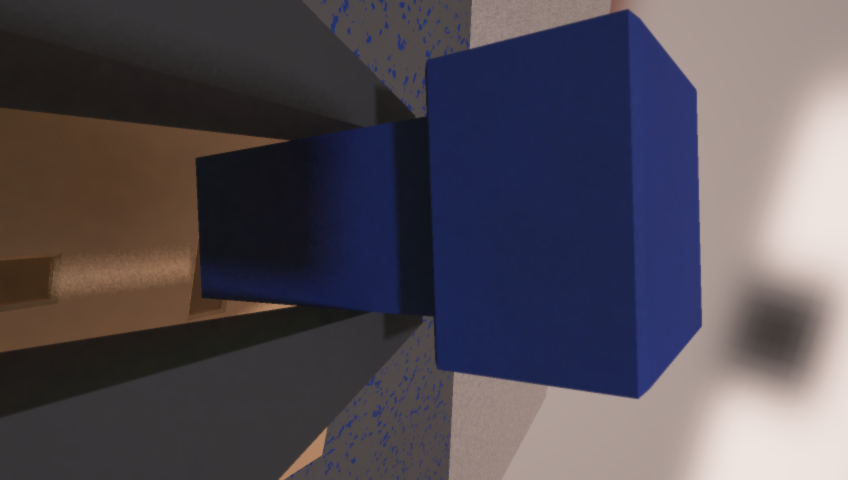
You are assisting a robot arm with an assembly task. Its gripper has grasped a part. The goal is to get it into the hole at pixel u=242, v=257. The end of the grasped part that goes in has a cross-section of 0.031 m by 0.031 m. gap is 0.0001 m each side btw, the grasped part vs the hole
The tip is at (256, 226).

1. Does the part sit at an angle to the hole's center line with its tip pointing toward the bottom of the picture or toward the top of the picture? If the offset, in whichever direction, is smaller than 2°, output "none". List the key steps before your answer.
Tip at (256, 226)
50 mm back along its center line: (424, 219)
If it were straight, that would be at (433, 287)
The difference has a component of 57.4 px toward the top of the picture
At about 5.05 px/mm, that's 57.4 / 5.05 = 11.4 mm
Its tail end leans asin(11.4 / 50) = 13° that way, so its tip points toward the bottom of the picture
Answer: Down
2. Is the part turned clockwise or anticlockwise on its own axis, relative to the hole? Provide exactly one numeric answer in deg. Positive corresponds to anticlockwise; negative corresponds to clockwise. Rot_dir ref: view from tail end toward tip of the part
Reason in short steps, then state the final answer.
Across its tip, its midline runs from (254, 163) to (259, 290)
Matched to the hole, that would run from (253, 163) to (259, 289)
So it's rolled about 0°
Answer: 0
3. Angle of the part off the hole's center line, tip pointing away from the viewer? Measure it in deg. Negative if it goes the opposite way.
+12
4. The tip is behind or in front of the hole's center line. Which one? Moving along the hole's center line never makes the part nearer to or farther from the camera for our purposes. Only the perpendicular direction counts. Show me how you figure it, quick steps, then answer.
Tip at (256, 226), hole at (242, 257)
Gap along the axis ≈ 21.8 mm
Pushed straight in, it lands at (197, 206)
Its miss has a component of 61.4 px toward the viewer
Scale that way ≈ 2.74 px/mm
Offset = 61.4 / 2.74 = 22.4 mm
Answer: In front
